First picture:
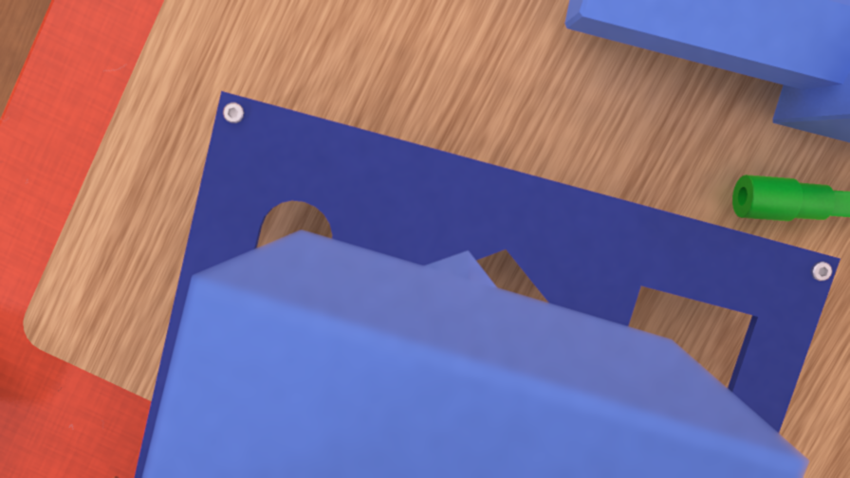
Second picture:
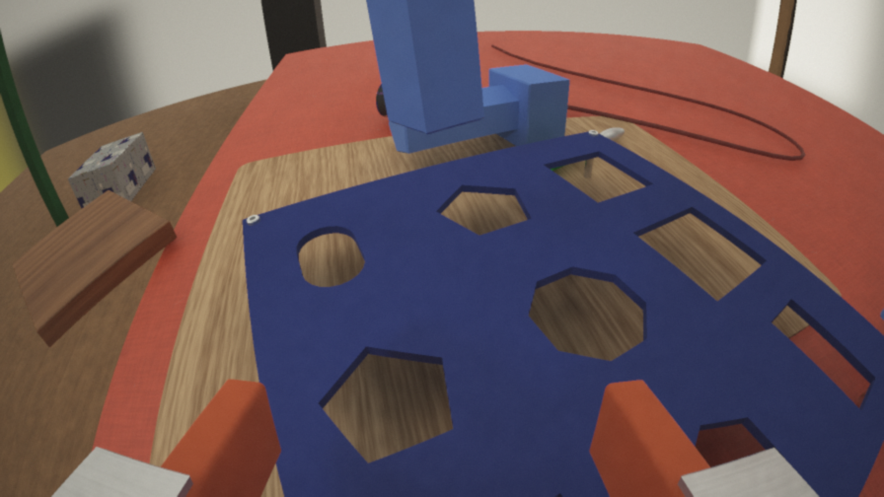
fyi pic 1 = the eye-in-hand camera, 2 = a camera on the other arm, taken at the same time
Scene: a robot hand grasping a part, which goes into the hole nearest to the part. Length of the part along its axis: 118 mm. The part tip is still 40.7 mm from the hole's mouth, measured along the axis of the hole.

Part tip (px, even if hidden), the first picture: x=448, y=315

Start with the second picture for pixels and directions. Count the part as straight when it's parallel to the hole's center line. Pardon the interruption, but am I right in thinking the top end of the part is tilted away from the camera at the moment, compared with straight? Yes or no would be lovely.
No
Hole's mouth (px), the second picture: x=484, y=206
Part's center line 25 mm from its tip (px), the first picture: x=445, y=341
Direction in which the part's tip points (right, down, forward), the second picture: [0.12, 0.76, 0.64]
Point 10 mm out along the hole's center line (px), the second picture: x=485, y=185
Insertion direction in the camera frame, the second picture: [0.04, 0.78, 0.62]
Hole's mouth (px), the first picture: x=488, y=309
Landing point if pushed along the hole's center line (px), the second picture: x=443, y=211

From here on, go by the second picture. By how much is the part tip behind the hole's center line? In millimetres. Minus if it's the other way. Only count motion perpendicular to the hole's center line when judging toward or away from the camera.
-3.6

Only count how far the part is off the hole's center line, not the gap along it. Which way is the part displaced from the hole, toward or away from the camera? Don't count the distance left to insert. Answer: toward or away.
toward
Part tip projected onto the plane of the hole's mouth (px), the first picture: x=442, y=282
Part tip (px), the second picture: x=438, y=115
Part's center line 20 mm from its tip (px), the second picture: x=431, y=61

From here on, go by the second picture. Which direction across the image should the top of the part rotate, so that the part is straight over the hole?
Right

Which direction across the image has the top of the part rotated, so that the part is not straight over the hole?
Left

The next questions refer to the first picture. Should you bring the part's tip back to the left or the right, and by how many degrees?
The left, 5°
